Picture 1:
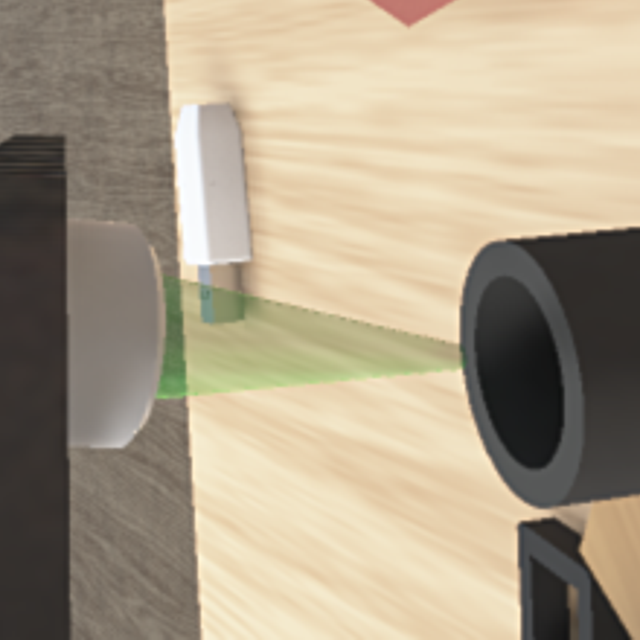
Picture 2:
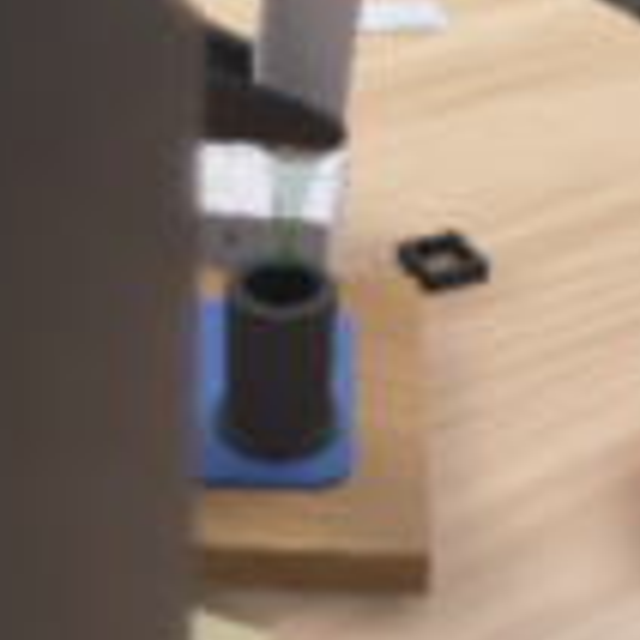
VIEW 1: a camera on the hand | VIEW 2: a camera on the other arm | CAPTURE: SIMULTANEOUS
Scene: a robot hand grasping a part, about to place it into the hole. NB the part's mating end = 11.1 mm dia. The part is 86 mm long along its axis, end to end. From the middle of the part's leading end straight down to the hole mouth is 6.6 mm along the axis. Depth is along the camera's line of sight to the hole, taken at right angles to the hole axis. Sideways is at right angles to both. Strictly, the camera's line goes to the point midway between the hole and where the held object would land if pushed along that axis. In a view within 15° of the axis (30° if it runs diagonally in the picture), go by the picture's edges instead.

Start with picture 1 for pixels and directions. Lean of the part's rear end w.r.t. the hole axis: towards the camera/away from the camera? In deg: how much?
Towards, 4°
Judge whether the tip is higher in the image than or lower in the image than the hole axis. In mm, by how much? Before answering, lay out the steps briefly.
Tip at (460, 357), hole at (517, 371)
Gap along the axis ≈ 6.6 mm
Pushed straight in, it lands at (522, 350)
Its miss has a component of 20.6 px up in the image
Scale that way ≈ 11.37 px/mm
Offset = 20.6 / 11.37 = 1.8 mm
Final answer: Higher, 1.8 mm
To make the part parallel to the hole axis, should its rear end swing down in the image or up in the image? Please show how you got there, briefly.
Tip at (460, 357)
30 mm back along its center line: (166, 336)
If it were straight, that would be at (160, 392)
The difference has a component of 54.1 px up in the image
At about 12.03 px/mm, that's 54.1 / 12.03 = 4.5 mm
Its rear end leans asin(4.5 / 30) = 9° that way, so its tip points down in the image
Final answer: Down
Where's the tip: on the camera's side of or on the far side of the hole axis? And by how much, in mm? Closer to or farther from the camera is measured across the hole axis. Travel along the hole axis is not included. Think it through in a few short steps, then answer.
Picture 1: tip at (460, 357), hole at (517, 371)
Picture 2: tip at (282, 264), hole at (281, 284)
Let g be the gap along the axis, d the offset away from picture 1's camera, and s the offset downward in picture 1
s ≈ -1.8 mm
In picture 1 it looks 5.0 mm out along the axis: 0.89 g + 0.46 d = 5.0
In picture 2 it looks 0.0 mm across the axis (right is positive): 0.72 d - 0.7 s = 0.0
Solving: g = 6.5 mm, d = -1.8 mm
Final answer: Camera's side, 1.8 mm
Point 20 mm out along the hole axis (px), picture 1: (326, 394)
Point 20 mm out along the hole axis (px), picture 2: (284, 202)
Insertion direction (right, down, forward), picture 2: [-0.04, 0.83, 0.56]
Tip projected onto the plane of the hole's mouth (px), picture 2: (281, 290)
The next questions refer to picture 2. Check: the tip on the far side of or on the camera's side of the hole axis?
Camera's side
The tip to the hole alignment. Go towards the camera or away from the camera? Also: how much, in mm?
Away, 2.5 mm
